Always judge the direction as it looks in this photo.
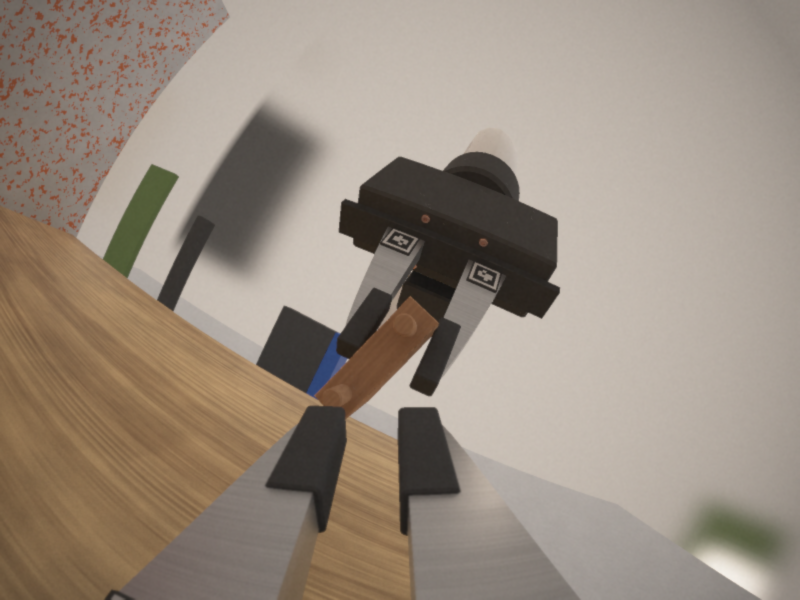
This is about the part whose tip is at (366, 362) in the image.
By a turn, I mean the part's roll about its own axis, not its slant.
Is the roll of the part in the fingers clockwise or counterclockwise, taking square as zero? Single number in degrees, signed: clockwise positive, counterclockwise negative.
20
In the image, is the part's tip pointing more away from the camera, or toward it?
toward
